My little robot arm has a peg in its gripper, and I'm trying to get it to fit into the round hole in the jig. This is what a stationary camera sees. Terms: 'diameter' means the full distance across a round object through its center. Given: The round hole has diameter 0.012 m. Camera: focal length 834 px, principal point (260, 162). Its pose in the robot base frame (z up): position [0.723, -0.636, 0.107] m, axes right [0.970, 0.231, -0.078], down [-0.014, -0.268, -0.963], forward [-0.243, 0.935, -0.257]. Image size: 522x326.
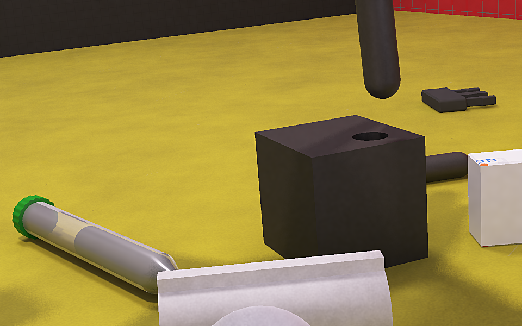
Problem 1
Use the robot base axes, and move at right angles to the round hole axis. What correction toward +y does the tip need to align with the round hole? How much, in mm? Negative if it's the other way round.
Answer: 6
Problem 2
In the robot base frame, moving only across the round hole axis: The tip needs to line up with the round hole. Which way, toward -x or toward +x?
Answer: -x
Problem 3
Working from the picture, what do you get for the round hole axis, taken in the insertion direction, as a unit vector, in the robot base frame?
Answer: [0.00, 0.00, -1.00]
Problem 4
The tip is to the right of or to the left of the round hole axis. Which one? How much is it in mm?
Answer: Right, 5 mm
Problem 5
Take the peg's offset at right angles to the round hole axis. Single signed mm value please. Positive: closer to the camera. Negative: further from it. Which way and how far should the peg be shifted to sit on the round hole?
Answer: -6
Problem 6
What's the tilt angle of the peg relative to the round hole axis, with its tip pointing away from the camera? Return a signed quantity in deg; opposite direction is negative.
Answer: -2
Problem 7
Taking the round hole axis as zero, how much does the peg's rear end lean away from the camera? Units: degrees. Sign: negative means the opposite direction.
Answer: 2
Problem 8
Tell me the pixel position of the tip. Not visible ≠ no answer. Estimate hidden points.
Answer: (384, 98)
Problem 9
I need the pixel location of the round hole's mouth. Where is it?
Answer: (370, 136)
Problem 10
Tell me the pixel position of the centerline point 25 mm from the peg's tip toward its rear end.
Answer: (375, 19)
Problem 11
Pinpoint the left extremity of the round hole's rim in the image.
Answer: (352, 137)
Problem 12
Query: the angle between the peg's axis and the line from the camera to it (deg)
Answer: 81°
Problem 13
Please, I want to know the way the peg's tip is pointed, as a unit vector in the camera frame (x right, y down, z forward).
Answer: [0.14, 0.97, 0.21]
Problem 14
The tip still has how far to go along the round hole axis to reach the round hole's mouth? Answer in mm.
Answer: 14 mm
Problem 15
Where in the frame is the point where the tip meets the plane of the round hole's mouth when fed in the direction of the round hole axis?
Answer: (385, 140)
